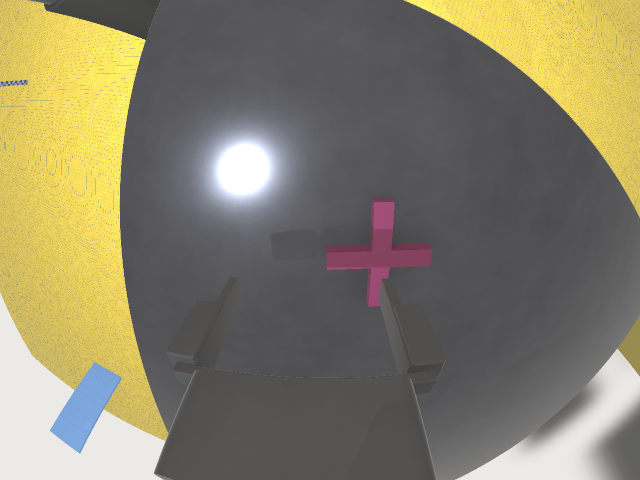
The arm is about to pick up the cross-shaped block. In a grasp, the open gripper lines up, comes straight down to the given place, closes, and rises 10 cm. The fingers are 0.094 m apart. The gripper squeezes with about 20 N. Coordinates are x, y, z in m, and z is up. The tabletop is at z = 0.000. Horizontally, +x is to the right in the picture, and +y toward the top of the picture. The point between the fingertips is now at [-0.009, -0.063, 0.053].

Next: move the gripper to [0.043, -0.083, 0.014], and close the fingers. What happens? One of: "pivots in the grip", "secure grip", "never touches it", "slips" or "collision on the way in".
never touches it
